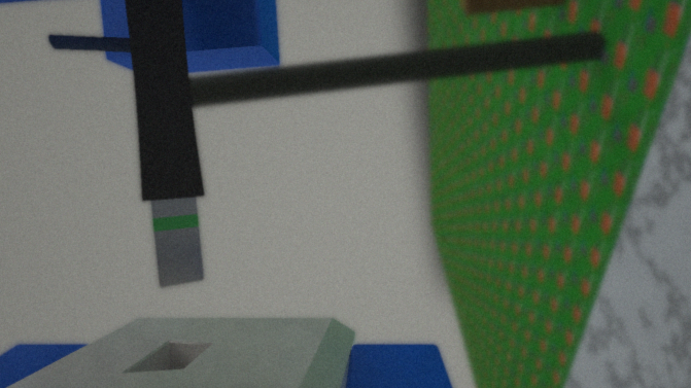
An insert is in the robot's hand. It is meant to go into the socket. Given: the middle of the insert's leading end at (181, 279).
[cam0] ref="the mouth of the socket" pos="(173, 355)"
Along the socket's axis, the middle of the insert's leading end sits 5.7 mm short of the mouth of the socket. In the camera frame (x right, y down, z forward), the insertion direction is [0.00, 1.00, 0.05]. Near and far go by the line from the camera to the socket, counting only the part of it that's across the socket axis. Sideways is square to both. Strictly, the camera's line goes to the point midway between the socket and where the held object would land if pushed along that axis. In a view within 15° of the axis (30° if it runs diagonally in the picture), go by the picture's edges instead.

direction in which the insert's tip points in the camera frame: [0.08, 1.00, 0.04]
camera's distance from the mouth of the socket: 4.7 cm
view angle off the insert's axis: 82°
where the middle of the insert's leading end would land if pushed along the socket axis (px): (182, 341)
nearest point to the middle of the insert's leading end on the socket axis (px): (171, 288)
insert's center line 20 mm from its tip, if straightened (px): (176, 58)
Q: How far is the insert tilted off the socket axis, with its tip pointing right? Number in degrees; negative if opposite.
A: 4
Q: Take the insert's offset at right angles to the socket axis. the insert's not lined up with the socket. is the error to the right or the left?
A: to the right
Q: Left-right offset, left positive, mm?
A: -0.8 mm
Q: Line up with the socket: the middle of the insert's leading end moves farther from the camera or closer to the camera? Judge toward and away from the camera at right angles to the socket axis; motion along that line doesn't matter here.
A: closer
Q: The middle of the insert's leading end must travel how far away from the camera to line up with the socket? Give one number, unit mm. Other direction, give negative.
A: -3.6
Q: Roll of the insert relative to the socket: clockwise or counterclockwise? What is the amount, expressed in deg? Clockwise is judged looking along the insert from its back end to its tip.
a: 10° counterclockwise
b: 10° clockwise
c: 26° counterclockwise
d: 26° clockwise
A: c
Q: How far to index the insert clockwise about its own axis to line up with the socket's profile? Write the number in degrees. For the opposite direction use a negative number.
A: 26
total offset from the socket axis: 3.7 mm
